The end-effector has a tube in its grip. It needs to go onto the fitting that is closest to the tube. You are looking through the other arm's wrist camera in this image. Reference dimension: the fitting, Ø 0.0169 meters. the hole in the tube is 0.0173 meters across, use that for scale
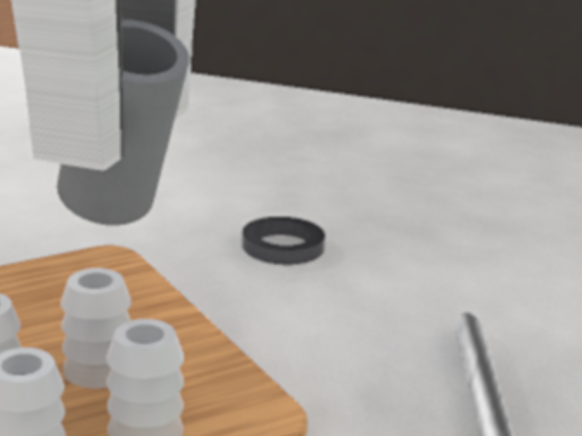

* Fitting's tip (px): (95, 280)
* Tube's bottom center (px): (105, 192)
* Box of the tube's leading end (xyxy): [56, 159, 153, 226]
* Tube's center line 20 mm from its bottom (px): (120, 124)
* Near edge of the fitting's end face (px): (95, 293)
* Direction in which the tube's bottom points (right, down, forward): [-0.20, 0.78, 0.59]
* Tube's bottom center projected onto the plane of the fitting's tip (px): (107, 286)
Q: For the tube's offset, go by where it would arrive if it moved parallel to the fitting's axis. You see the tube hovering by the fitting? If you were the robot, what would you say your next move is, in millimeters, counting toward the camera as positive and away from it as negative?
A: -3.4 mm
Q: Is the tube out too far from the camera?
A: No
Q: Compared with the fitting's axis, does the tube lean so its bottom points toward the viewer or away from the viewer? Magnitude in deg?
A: 20° away
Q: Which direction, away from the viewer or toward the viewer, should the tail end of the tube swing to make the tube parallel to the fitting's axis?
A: Away
